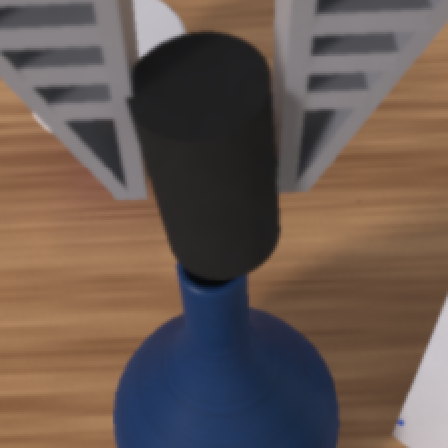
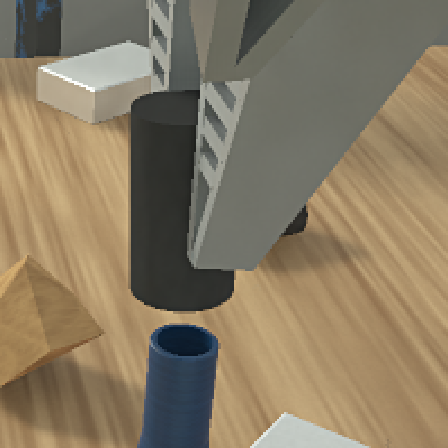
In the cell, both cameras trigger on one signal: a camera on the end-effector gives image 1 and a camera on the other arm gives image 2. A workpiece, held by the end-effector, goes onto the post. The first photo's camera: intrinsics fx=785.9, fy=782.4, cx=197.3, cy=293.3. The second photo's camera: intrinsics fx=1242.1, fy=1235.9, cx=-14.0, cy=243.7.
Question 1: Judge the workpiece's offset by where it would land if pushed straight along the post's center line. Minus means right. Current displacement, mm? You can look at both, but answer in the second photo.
1.2 mm

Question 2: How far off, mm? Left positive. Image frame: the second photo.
1.2 mm

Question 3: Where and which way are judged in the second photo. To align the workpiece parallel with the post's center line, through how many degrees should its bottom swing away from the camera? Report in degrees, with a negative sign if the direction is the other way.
2

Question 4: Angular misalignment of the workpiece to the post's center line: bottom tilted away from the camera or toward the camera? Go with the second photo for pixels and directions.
Toward

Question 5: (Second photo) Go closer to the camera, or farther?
Farther.

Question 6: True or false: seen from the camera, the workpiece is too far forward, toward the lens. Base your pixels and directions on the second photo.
True
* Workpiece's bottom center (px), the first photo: (224, 231)
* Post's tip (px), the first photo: (211, 264)
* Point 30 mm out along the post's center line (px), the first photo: (198, 118)
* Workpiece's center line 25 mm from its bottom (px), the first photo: (201, 102)
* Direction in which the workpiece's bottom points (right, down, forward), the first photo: [0.12, 0.47, 0.87]
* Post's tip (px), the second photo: (184, 340)
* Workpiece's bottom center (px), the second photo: (181, 288)
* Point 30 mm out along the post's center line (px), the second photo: (202, 159)
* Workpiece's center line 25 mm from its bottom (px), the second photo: (185, 126)
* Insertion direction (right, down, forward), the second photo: [-0.01, 0.88, 0.48]
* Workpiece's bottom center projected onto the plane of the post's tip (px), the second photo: (175, 349)
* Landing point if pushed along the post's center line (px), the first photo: (226, 273)

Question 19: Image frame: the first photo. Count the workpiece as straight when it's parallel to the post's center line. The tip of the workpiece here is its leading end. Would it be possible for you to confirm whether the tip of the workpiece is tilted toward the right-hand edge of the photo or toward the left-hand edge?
It is tilted toward the right-hand edge.

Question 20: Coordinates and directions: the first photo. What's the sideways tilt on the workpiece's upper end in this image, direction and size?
Left, 3°
